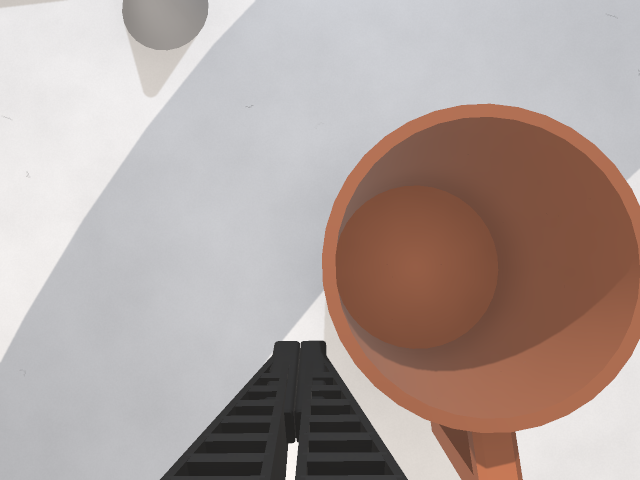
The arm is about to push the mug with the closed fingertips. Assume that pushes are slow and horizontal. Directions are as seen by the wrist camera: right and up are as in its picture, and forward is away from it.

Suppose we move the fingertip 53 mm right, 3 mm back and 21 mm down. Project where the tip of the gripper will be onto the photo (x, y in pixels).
(483, 429)

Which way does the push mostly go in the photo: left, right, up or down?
right

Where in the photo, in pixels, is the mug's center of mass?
(436, 281)

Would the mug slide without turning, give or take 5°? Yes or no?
No

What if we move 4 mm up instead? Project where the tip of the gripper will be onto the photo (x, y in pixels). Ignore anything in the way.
(301, 341)

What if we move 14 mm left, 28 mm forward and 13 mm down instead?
(265, 371)

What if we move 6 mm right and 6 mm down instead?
(320, 375)
